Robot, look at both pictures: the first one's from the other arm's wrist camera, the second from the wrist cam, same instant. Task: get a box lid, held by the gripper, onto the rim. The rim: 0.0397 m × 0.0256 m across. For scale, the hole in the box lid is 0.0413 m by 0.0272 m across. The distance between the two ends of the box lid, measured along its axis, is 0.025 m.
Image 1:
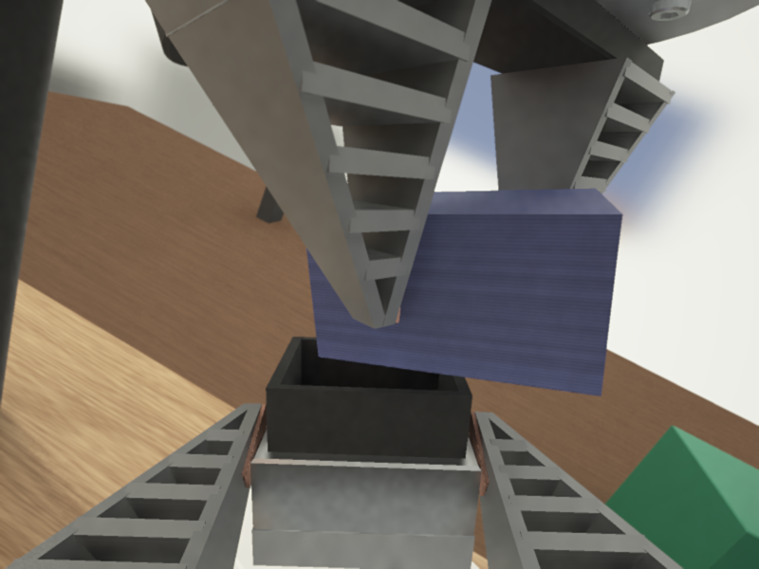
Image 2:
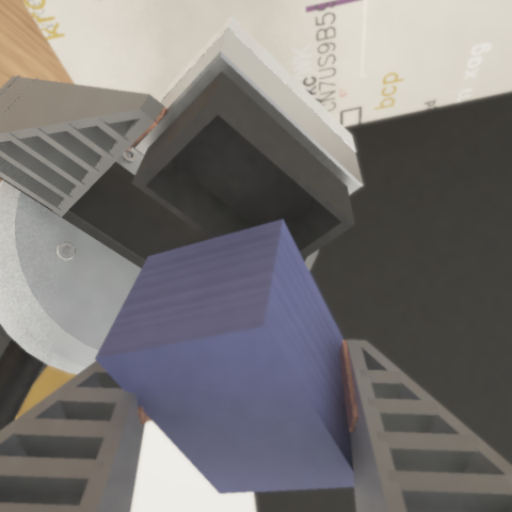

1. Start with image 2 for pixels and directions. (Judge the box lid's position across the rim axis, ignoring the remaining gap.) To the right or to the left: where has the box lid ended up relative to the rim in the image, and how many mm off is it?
To the right, 4.6 mm
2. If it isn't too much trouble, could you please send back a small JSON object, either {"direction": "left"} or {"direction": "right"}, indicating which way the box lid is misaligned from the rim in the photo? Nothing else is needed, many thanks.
{"direction": "right"}
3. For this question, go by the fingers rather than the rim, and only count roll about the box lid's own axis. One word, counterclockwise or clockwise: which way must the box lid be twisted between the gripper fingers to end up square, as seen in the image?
clockwise
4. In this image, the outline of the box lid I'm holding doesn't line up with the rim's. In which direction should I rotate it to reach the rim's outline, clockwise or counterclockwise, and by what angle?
Counterclockwise, 21°.
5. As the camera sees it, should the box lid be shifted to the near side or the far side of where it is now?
the near side
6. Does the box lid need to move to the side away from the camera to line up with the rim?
No
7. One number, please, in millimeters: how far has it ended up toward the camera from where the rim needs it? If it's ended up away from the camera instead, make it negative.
-19.9 mm
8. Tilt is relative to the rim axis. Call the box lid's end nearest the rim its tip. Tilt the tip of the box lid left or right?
Left
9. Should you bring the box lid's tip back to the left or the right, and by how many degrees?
The left, 6°
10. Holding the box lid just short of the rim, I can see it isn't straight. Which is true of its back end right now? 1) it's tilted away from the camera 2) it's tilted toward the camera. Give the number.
2
